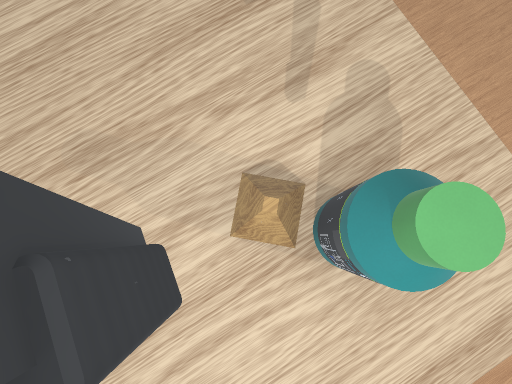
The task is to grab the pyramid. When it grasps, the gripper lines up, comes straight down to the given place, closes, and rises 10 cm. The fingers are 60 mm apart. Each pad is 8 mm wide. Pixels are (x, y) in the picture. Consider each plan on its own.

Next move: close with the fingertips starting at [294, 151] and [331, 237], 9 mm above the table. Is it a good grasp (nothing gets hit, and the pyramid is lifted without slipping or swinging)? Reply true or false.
false

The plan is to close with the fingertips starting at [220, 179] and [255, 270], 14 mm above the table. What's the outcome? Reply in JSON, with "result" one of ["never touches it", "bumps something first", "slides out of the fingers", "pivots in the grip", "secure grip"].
{"result": "slides out of the fingers"}
